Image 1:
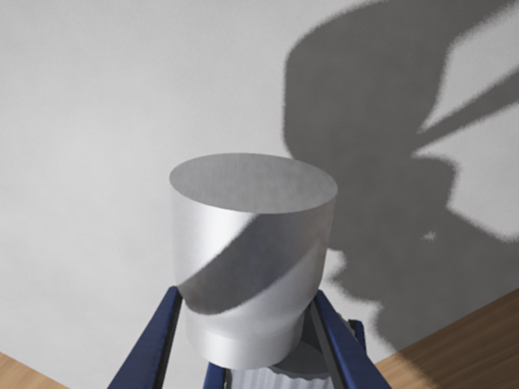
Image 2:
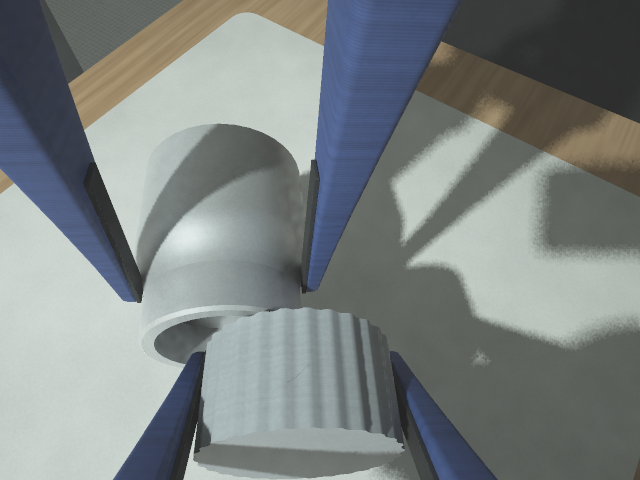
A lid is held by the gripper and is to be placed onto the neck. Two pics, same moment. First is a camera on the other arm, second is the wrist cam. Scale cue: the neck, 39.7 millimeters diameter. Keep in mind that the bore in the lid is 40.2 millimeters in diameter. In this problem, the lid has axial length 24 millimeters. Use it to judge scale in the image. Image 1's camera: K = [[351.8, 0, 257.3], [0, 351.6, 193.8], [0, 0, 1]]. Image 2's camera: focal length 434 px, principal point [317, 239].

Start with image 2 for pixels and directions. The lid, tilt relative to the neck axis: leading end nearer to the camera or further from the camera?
Further
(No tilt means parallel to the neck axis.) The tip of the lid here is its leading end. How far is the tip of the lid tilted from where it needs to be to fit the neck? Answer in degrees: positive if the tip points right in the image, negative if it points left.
+4°
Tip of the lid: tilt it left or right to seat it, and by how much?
Left by 4°
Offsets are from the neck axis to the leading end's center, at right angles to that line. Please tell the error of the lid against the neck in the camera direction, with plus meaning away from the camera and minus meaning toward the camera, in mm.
+1 mm
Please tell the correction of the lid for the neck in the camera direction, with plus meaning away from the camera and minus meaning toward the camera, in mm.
-1 mm
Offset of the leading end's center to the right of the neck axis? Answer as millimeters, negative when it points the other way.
18
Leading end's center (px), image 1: [294, 328]
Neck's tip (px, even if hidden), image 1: [243, 322]
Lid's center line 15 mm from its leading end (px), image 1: [287, 361]
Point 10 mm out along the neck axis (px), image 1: [242, 344]
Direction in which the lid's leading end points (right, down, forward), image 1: [0.14, -0.94, -0.32]
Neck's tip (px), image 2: [224, 344]
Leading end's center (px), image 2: [298, 352]
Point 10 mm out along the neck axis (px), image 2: [224, 385]
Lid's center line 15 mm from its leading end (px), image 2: [299, 415]
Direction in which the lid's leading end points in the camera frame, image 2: [-0.05, -0.78, 0.63]
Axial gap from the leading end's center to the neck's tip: 3 mm
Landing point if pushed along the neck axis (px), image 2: [297, 340]
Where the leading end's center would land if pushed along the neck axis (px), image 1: [295, 321]
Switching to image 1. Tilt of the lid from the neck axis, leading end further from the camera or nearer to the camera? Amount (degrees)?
5 deg further
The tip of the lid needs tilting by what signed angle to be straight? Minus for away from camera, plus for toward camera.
+5°
